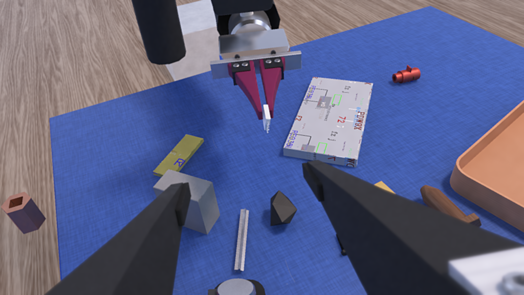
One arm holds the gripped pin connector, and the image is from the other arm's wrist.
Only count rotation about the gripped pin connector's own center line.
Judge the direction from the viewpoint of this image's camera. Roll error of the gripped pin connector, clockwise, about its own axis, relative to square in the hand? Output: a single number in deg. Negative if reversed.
10
